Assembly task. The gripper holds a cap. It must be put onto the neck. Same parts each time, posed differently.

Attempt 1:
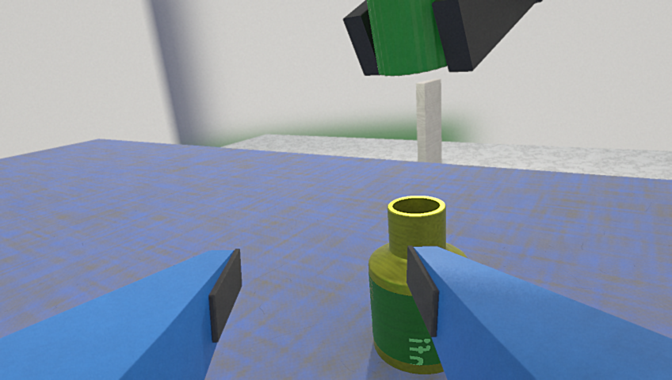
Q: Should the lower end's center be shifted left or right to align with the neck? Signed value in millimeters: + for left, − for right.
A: +2

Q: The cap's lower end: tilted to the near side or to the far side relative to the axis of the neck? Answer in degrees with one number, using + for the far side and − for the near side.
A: +9

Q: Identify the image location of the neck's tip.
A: [416, 205]

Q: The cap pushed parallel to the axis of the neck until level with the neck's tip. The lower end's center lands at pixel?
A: [421, 202]

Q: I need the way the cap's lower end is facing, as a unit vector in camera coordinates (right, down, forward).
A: [0.21, 0.88, 0.42]

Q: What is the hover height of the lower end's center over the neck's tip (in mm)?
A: 46 mm

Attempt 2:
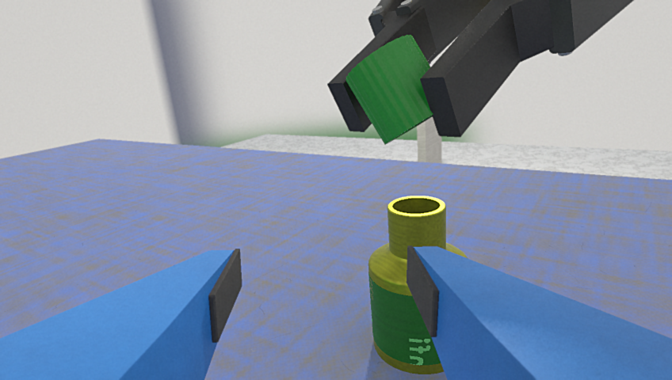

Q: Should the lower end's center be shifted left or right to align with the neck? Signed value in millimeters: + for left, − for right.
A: +1

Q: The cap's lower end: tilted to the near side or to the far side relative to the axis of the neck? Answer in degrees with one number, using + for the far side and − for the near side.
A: -11

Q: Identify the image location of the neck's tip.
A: [416, 205]

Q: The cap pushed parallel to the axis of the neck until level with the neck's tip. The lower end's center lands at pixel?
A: [419, 203]

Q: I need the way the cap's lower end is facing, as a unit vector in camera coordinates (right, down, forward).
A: [0.52, 0.86, 0.01]

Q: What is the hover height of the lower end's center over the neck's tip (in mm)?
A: 27 mm

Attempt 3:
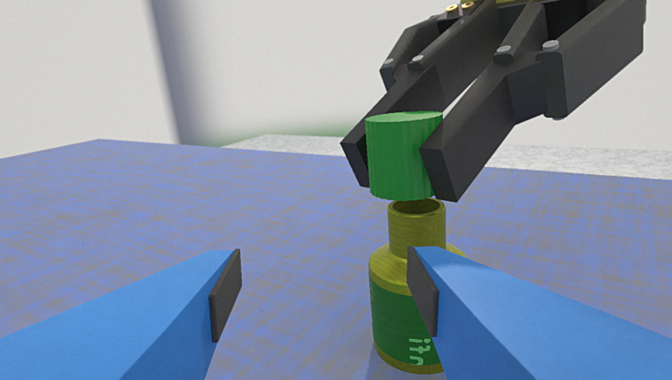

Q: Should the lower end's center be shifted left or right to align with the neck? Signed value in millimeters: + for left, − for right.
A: -3

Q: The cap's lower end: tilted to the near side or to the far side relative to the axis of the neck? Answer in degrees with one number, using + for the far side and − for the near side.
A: -2

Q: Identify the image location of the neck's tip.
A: [416, 205]

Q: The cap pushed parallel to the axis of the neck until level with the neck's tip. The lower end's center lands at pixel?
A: [407, 204]

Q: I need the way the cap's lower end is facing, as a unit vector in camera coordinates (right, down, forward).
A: [0.09, 0.96, 0.27]

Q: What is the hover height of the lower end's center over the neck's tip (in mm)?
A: 6 mm

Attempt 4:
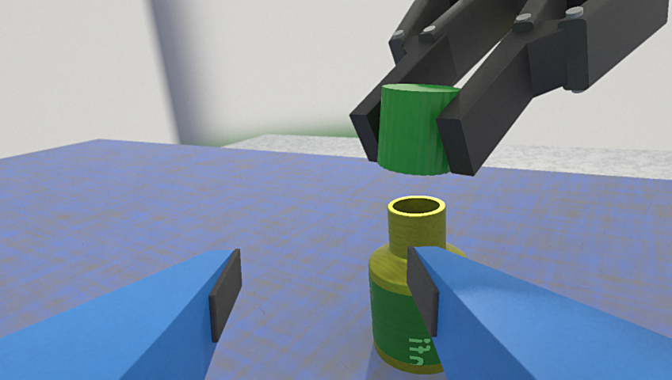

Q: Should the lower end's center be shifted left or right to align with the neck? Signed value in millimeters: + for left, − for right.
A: 0

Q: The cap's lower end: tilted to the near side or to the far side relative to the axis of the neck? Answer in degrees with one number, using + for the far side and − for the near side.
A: 0

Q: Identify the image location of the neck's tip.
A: [416, 205]

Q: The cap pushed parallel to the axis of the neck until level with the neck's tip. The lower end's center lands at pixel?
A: [416, 205]

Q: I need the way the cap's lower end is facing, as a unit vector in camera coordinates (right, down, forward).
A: [-0.03, 0.94, 0.33]

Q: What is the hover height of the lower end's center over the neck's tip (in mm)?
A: 14 mm

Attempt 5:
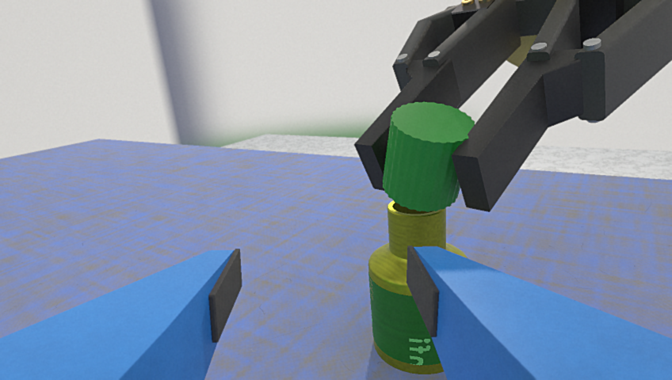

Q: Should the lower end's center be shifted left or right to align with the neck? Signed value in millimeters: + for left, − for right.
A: +1

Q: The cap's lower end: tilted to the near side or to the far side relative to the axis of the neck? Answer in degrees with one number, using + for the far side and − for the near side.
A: +19

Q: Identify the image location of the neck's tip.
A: [416, 205]

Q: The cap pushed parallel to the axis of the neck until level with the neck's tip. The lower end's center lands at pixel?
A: [420, 206]

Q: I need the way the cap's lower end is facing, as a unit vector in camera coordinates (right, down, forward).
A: [-0.04, 0.79, 0.61]

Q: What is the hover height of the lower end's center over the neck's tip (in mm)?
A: 7 mm

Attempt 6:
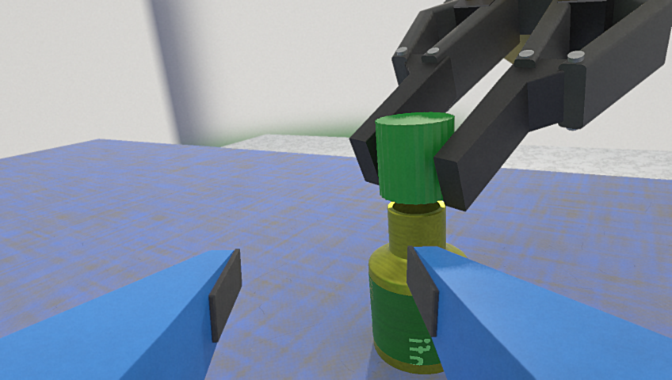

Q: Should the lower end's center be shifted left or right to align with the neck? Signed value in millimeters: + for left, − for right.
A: 0

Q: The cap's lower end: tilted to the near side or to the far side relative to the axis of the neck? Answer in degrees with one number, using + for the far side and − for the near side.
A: 0

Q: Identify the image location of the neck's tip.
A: [416, 205]

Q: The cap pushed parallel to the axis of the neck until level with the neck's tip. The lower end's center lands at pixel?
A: [417, 205]

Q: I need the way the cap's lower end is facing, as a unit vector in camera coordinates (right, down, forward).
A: [0.09, 0.95, 0.30]

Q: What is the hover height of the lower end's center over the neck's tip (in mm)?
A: 5 mm

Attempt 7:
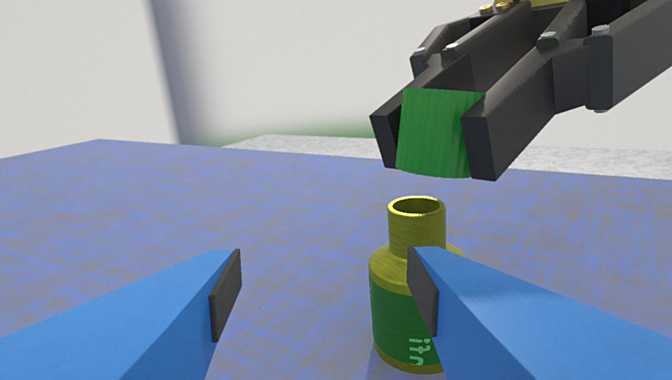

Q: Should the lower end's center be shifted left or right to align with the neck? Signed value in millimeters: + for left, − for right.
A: +6

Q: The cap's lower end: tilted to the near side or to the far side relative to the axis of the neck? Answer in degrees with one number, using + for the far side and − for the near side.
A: -6

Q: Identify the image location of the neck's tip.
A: [416, 205]

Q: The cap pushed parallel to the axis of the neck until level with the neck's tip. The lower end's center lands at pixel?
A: [435, 209]

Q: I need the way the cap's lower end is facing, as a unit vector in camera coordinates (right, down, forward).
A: [-0.07, 0.97, 0.23]

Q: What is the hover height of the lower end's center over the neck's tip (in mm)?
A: 13 mm
